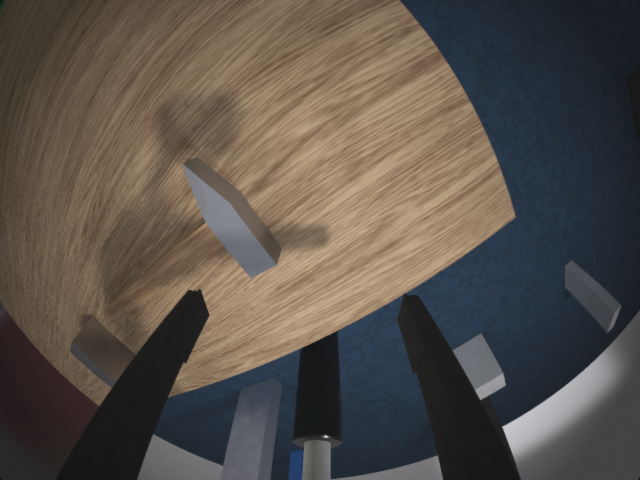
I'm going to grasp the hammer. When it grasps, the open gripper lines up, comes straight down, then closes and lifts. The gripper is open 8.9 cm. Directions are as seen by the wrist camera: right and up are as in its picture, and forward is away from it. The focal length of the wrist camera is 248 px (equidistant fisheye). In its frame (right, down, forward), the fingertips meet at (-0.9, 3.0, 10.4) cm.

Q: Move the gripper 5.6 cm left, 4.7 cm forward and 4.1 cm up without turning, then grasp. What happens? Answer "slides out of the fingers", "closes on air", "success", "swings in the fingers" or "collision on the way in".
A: success
